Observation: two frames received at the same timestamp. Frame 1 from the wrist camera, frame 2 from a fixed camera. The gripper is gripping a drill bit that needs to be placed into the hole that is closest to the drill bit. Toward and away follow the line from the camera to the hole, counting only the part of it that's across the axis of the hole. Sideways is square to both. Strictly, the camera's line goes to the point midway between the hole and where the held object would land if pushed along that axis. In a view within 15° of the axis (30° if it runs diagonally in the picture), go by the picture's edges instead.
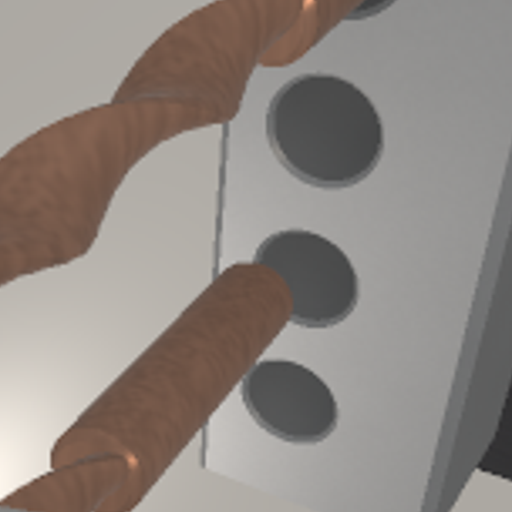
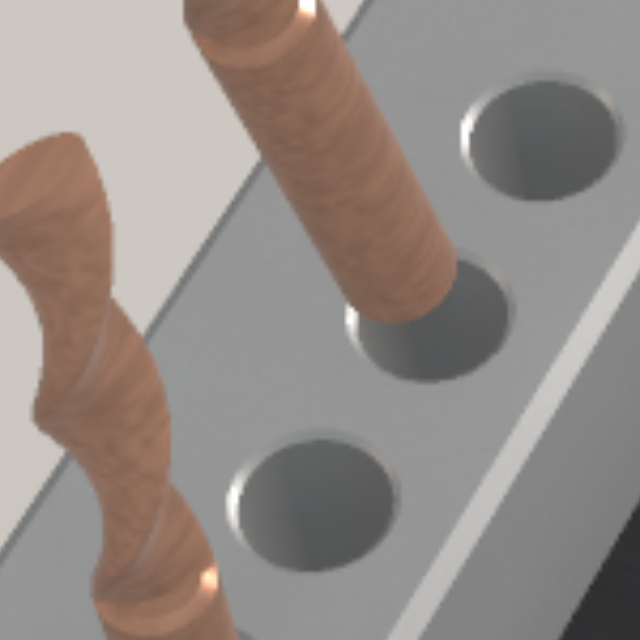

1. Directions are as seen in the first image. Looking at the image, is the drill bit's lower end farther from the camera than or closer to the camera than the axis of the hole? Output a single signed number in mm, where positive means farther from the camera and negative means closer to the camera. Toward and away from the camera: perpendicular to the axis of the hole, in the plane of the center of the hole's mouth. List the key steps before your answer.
The first image: leading end at (255, 297), hole at (304, 279)
The second image: leading end at (401, 276), hole at (431, 313)
Let g be the gap along the axis, d the offset away from the first image's camera, and s the offset to the right in the first image
s ≈ -3.0 mm
In the first image it looks 4.9 mm out along the axis: 0.63 g + 0.77 d + 0.01 s = 4.9
In the second image it looks -1.7 mm across the axis (right is positive): 0.91 d - 0.41 s = -1.7
Solving: g = 11.8 mm, d = -3.2 mm
Final answer: -3.2
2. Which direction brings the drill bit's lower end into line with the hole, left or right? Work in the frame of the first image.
right
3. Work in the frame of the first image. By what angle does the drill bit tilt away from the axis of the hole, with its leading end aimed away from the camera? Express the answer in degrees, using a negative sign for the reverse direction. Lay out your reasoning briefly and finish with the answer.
If it were straight, the drill bit would be seen about 41° from end-on
It's seen about 31° from end-on
Its tail end leans 41 - 31 = 10° closer to the camera, so its leading end points farther from the camera
Final answer: 10
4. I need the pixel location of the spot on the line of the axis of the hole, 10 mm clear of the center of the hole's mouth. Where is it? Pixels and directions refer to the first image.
(268, 321)
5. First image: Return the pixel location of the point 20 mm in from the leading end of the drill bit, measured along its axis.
(186, 373)
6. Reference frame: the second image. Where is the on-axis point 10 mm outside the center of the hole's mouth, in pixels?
(416, 244)
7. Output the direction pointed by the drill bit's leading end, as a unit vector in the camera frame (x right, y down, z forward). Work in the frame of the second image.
[0.11, 0.43, 0.90]
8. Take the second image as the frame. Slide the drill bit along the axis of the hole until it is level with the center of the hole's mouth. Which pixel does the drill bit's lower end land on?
(419, 357)
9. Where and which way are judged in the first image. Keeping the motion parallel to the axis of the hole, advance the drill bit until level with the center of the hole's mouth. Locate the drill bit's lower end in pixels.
(299, 248)
